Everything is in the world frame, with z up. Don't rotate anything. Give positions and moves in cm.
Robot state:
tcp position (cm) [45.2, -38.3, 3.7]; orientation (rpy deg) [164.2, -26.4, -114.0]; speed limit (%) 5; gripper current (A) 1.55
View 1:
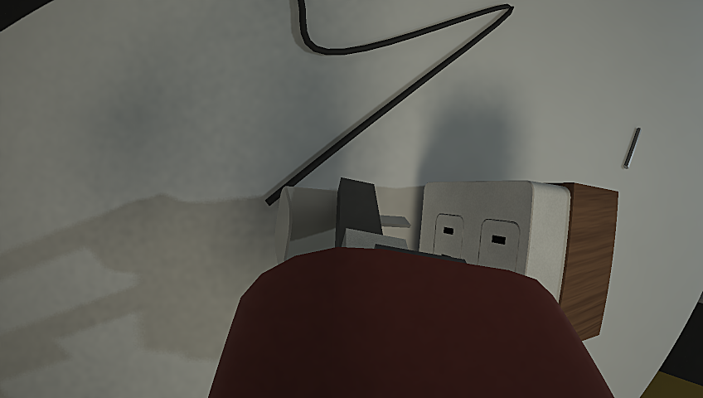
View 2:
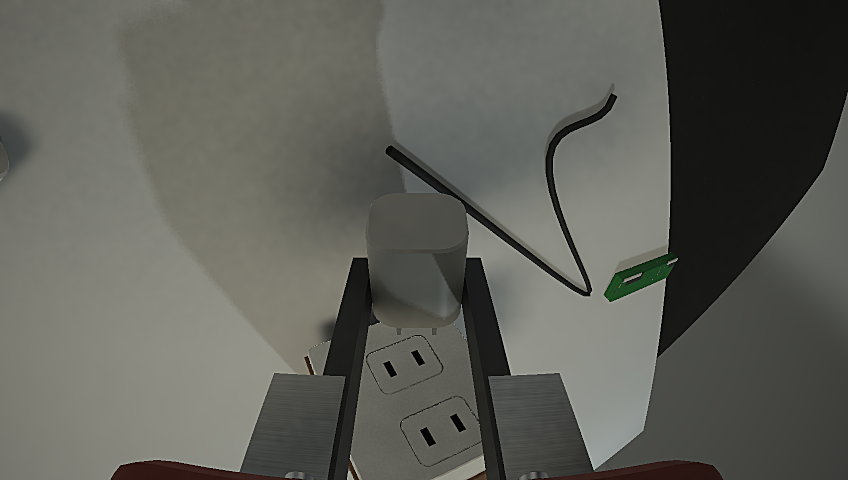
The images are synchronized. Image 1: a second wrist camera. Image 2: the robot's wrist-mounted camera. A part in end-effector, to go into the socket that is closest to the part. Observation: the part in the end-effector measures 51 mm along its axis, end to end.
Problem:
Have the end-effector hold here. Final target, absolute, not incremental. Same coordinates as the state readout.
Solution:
[45.2, -38.3, 3.7]
